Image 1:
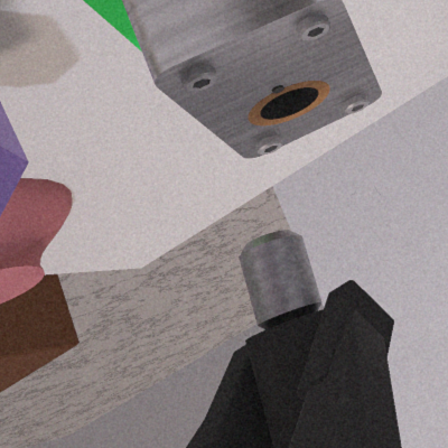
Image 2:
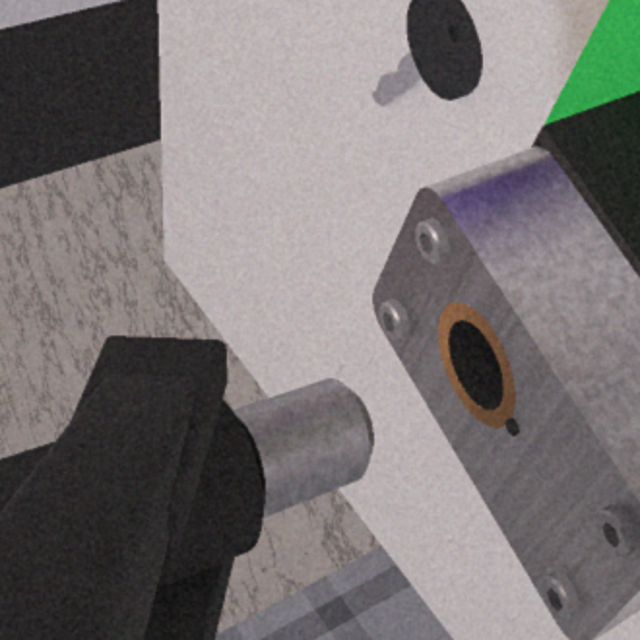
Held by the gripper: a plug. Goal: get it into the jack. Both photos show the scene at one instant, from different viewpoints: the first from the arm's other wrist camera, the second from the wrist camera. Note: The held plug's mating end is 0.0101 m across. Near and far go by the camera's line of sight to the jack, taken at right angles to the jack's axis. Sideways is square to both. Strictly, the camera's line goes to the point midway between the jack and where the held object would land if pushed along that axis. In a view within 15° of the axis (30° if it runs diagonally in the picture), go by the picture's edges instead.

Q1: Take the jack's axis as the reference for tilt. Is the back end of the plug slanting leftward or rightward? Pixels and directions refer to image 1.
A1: It slants leftward.
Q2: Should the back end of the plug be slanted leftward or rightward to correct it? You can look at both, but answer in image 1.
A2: It should be slanted rightward.
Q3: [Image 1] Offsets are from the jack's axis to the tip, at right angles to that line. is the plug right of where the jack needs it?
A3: no
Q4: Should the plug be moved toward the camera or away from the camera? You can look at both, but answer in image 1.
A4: away from the camera
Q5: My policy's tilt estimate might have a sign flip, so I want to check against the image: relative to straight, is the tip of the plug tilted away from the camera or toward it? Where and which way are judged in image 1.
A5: The tip is tilted toward the camera.
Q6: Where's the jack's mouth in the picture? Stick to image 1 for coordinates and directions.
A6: (289, 103)
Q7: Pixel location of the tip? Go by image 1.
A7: (268, 237)
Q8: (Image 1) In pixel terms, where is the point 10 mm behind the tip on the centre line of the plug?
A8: (285, 298)
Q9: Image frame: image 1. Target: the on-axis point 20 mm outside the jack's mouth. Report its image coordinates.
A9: (334, 204)
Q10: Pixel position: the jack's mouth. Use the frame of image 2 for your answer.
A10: (475, 365)
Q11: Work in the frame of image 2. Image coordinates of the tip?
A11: (354, 424)
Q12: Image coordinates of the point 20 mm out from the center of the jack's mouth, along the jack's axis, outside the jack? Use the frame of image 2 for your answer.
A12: (321, 437)
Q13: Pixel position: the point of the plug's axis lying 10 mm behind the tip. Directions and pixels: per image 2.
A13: (263, 457)
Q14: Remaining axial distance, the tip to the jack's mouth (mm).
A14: 21 mm
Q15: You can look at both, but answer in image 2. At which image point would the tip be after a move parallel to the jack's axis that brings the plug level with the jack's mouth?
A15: (524, 344)
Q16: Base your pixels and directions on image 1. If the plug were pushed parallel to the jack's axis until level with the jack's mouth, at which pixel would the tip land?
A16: (222, 125)
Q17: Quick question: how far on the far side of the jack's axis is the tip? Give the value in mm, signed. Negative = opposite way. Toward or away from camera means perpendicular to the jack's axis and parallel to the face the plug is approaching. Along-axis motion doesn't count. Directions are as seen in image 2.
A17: -12
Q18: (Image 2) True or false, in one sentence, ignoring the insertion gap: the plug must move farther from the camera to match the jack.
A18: True, it must move farther from the camera.
